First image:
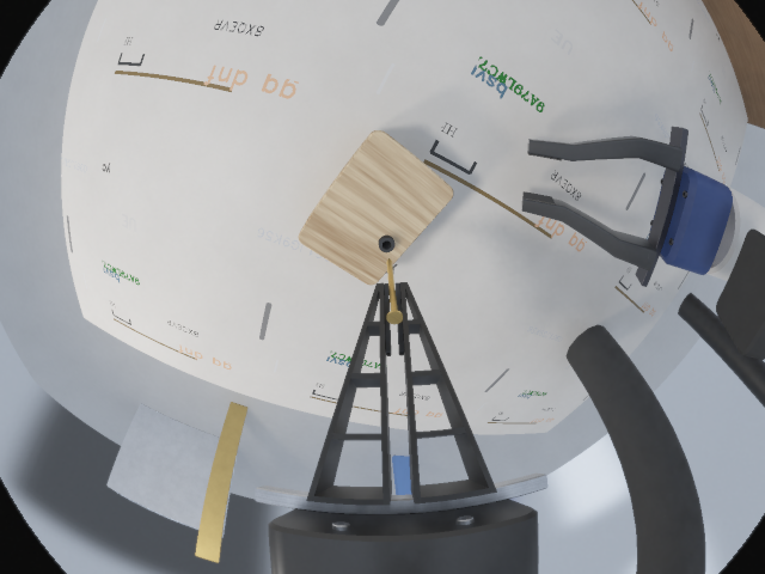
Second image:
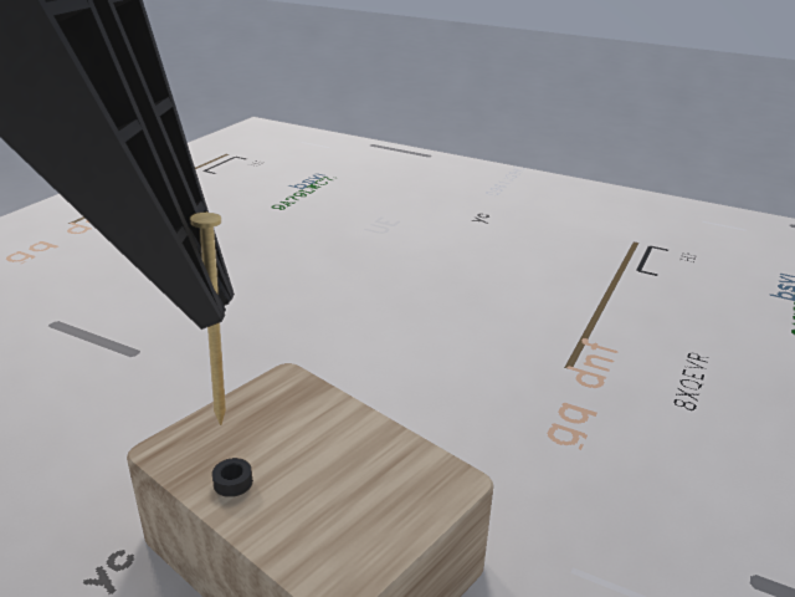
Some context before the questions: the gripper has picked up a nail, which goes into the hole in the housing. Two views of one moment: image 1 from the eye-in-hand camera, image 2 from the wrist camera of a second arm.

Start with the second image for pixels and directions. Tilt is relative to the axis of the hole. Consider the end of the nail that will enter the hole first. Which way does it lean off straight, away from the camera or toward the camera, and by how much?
Toward the camera, 2°

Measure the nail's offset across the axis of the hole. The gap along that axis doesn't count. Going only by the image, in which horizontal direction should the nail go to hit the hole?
Rightward

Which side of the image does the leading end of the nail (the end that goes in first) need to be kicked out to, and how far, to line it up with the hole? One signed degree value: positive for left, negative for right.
-3°
